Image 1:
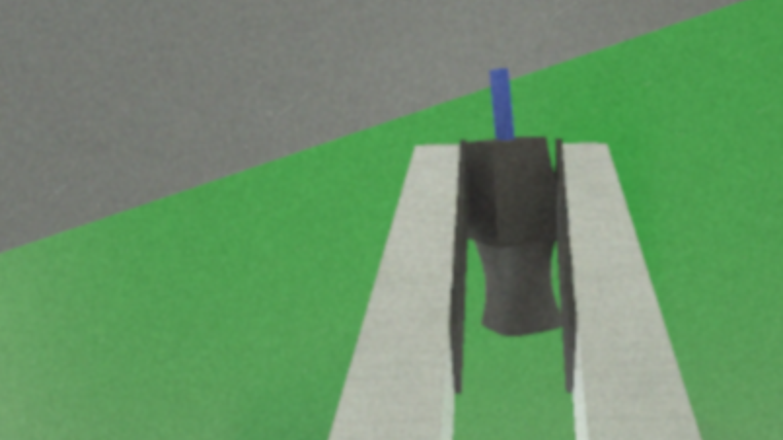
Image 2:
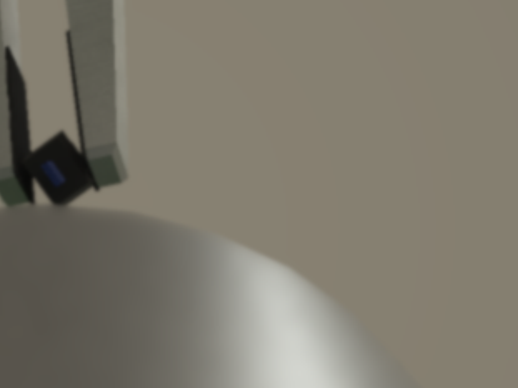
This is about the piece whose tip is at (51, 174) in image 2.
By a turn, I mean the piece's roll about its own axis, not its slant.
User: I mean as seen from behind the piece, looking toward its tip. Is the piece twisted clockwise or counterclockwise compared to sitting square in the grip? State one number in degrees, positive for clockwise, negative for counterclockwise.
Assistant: 23
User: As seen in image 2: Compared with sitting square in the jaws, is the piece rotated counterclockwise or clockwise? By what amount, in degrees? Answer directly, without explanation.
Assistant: Counterclockwise, 23°
